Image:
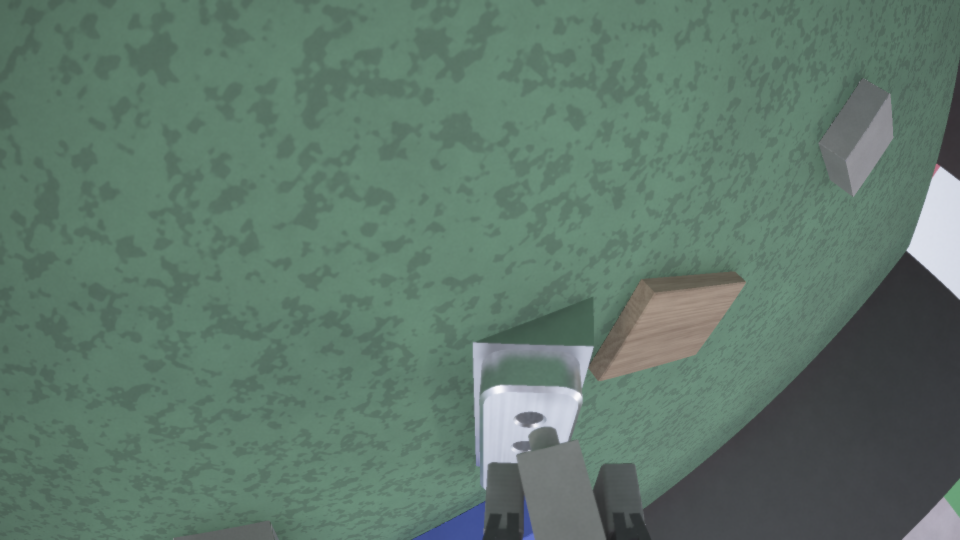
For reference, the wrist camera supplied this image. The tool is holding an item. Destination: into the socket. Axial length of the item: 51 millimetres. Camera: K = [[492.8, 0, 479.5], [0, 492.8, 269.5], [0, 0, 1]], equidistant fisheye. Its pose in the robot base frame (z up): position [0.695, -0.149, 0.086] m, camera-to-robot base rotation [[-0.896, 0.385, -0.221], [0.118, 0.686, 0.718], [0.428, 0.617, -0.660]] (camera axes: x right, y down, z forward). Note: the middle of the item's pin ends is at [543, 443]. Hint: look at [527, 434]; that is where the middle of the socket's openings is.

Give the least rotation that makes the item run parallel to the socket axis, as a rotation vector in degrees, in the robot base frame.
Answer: [6, 12, -3]

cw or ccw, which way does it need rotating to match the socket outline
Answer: cw

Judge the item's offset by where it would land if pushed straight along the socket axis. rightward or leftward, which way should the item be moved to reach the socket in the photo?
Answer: leftward

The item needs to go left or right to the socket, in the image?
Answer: Left

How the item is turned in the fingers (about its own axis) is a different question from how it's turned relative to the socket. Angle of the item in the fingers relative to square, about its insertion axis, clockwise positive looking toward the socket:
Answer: -9°

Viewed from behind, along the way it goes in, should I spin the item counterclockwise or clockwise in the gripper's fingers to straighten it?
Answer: clockwise

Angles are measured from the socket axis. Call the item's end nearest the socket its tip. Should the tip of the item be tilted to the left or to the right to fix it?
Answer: The tip should be tilted to the right.

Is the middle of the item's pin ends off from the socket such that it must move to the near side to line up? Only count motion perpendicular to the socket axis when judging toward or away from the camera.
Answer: No

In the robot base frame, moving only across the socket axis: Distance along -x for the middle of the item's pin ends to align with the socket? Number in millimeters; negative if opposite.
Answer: -5.3

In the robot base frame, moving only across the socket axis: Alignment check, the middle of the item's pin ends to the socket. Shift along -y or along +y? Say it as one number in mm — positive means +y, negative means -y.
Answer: 19.7

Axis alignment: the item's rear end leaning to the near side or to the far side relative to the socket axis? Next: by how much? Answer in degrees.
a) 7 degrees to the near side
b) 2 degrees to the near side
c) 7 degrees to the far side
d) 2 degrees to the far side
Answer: c

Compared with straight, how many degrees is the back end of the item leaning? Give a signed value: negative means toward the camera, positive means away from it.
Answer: +7°

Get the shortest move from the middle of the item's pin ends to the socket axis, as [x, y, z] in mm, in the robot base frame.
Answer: [5.3, 19.7, -1.5]
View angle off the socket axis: 62 degrees
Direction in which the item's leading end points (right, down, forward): [-0.17, -0.74, 0.65]
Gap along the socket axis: 13.6 mm
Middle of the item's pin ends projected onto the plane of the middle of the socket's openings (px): [542, 403]
